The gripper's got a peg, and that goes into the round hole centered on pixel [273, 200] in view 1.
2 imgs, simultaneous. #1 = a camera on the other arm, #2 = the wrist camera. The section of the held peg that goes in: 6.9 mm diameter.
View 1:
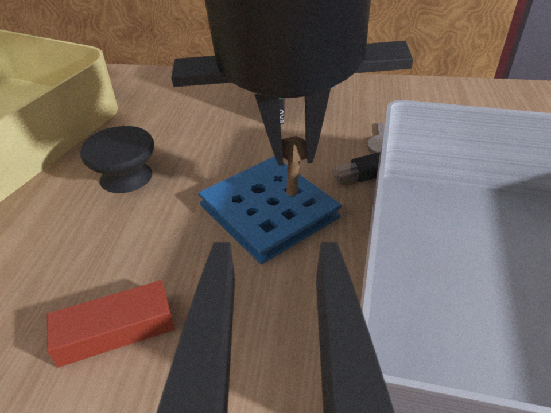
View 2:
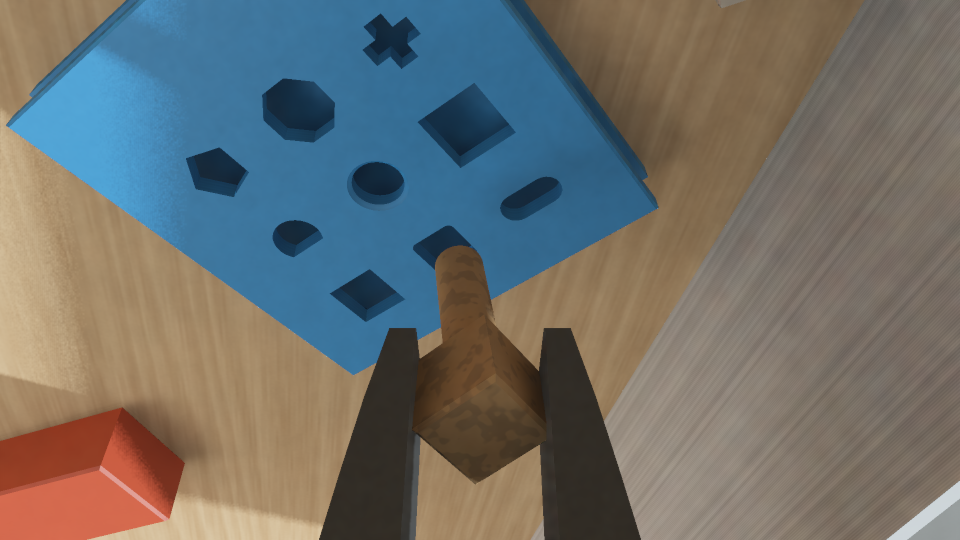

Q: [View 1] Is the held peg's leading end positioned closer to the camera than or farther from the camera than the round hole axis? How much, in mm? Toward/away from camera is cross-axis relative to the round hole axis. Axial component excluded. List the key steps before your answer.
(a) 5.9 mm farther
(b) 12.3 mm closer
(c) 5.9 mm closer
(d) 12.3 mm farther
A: View 1: tip at (292, 192), round hole at (273, 200)
View 2: tip at (459, 266), round hole at (377, 186)
Let g be the gap along the axis, d the offset away from view 1's camera, and s the offset to the right in view 1
s ≈ 11.7 mm
In view 1 it looks 4.4 mm out along the axis: 0.76 g + 0.65 d - 0.02 s = 4.4
In view 2 it looks 10.1 mm out along the axis: 0.6 g - 0.79 d - 0.11 s = 10.1
Solving: g = 11.2 mm, d = -5.9 mm
Final answer: c
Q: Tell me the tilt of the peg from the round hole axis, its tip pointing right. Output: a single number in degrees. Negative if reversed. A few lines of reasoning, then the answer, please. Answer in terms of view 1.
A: Tip at (292, 192)
30 mm back along its center line: (294, 147)
If it were straight, that would be at (292, 152)
The difference has a component of 2.8 px right
At about 1.74 px/mm, that's 2.8 / 1.74 = 1.6 mm
Its tail end leans asin(1.6 / 30) = 3° that way, so its tip points left
Final answer: -3
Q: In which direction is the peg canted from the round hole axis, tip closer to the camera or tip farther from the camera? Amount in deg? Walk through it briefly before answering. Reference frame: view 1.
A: Tip at (292, 192)
30 mm back along its center line: (294, 147)
If it were straight, that would be at (292, 152)
The difference has a component of 6.3 px farther from the camera
At about 1.0 px/mm, that's 6.3 / 1.0 = 6.3 mm
Its tail end leans asin(6.3 / 30) = 12° that way, so its tip points closer to the camera
Final answer: Closer, 12°
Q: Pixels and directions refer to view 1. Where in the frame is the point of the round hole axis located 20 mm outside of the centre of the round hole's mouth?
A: (272, 176)
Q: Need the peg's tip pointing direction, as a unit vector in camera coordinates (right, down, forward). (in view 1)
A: [-0.03, 0.87, 0.49]
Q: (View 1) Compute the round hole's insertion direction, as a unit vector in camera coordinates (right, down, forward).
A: [0.02, 0.75, 0.66]
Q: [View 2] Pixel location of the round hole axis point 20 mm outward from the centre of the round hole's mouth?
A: (369, 280)
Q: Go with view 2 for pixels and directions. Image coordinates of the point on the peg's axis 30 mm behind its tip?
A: (481, 406)
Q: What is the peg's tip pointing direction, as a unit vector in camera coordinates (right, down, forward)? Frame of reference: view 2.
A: [-0.10, -0.51, 0.85]
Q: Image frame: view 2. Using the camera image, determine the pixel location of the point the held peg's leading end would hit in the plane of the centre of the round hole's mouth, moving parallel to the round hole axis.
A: (457, 217)
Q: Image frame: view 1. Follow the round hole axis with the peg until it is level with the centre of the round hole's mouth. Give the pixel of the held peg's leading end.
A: (292, 206)
